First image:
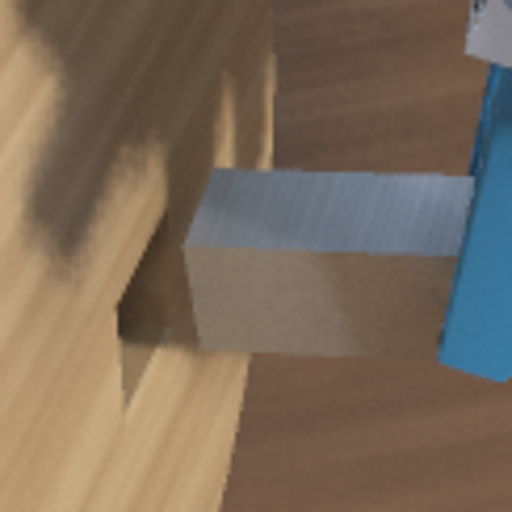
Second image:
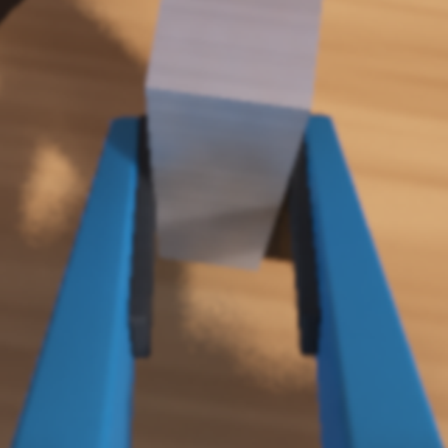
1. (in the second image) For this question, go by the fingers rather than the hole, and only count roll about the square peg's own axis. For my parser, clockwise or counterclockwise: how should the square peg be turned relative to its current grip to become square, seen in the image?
counterclockwise

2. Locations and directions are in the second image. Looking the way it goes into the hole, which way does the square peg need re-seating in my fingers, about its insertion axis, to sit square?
Counterclockwise

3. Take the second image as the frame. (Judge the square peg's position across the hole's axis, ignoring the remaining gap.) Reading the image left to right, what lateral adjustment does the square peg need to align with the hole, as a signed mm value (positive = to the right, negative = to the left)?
+4.3 mm

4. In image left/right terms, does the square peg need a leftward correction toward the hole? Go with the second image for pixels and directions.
No

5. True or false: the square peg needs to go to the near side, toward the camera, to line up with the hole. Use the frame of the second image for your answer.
False

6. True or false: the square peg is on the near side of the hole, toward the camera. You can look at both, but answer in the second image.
True

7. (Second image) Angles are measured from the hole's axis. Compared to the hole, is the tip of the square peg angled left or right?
Right.

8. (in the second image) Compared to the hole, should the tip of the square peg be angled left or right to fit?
Left.

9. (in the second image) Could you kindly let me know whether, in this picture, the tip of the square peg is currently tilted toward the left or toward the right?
The tip is tilted toward the right.

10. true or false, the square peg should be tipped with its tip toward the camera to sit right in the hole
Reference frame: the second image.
true
